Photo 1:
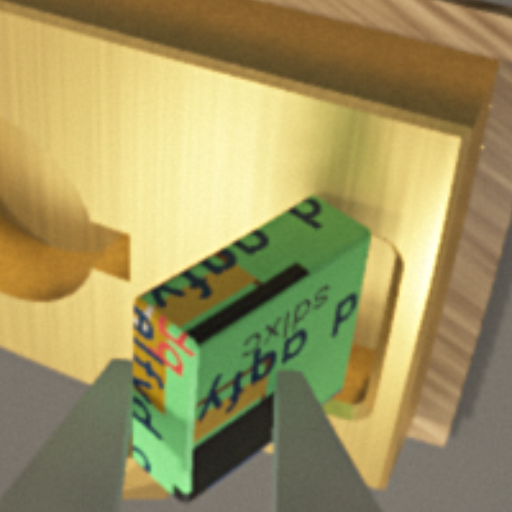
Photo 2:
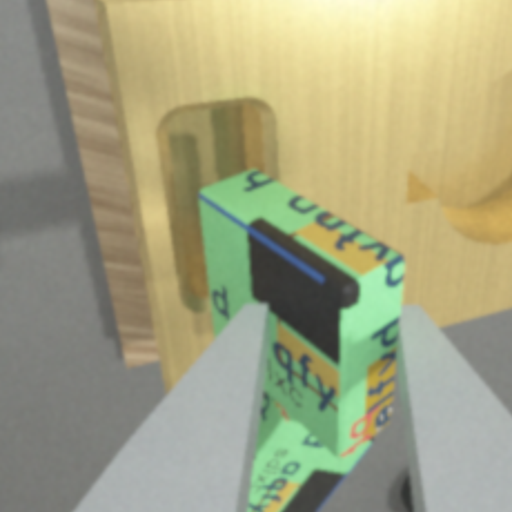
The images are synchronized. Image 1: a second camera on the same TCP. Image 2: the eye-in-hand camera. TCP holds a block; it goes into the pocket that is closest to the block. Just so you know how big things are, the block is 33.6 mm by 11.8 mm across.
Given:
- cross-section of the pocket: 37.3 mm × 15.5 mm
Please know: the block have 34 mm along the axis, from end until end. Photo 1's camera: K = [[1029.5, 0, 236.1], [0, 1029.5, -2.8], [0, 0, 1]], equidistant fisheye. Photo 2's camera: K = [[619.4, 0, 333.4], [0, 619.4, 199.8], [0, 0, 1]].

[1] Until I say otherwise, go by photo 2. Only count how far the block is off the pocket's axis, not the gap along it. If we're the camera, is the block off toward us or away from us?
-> away from us

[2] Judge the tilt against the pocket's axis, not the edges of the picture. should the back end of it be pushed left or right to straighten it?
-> left

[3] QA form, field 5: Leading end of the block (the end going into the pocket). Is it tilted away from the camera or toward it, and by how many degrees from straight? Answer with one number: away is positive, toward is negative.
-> -7°

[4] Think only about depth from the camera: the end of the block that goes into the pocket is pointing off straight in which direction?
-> Toward the camera

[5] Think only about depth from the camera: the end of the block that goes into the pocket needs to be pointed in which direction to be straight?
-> Away from the camera
